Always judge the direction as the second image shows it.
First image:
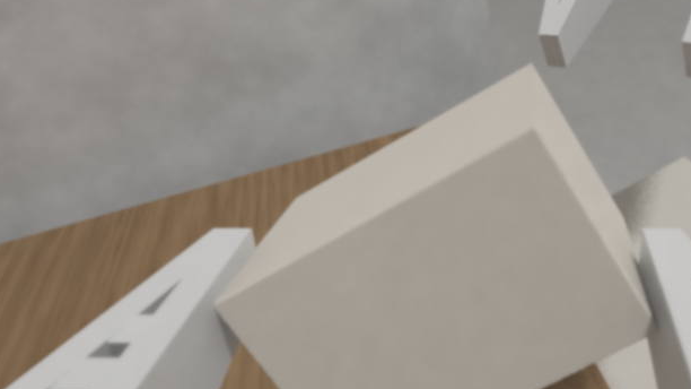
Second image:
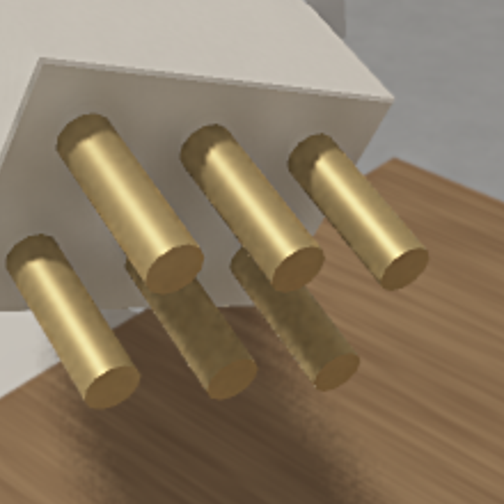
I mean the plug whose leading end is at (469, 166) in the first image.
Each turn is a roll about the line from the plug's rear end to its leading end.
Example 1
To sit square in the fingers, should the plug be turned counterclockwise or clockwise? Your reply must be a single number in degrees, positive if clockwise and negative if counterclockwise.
-30
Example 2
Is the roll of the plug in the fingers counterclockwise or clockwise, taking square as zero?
clockwise
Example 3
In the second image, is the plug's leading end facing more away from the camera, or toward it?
toward
